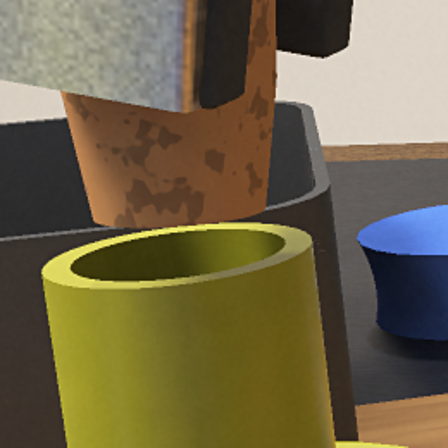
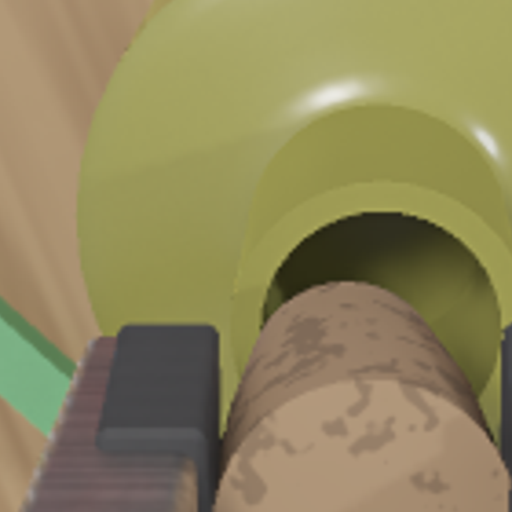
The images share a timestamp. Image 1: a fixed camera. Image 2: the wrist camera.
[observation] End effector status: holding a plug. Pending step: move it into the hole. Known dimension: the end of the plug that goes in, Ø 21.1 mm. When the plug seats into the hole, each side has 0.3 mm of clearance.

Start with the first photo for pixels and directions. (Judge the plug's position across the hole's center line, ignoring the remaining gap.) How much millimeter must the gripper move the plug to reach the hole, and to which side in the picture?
0.6 mm to the left
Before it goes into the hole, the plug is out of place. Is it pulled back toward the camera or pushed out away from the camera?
Pulled back
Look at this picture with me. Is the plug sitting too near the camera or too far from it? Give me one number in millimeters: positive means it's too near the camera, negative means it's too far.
+3.8 mm
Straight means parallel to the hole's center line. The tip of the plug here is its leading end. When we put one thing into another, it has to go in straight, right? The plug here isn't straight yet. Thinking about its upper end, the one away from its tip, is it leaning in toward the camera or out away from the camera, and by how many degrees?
Out away from the camera, 3 degrees.
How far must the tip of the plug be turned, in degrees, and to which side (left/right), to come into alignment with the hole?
3 degrees, right
